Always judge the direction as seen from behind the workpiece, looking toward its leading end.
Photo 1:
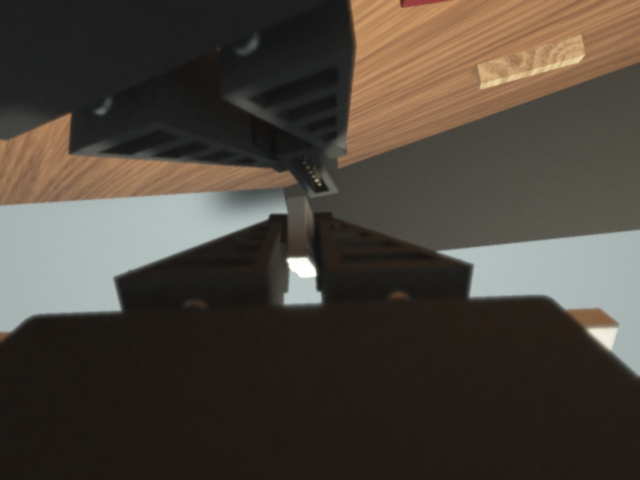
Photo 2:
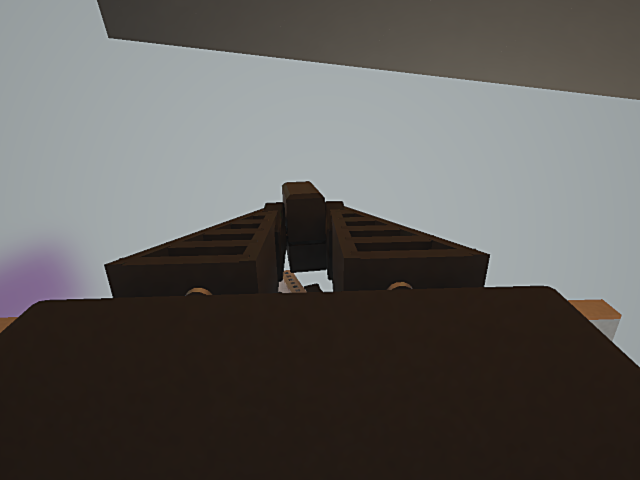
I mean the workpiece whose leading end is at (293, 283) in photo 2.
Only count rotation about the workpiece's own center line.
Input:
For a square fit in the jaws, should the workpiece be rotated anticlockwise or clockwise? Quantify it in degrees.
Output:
clockwise, 8 deg
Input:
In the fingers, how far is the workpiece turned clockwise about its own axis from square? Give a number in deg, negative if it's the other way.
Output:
-8
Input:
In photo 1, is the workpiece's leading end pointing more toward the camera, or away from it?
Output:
away
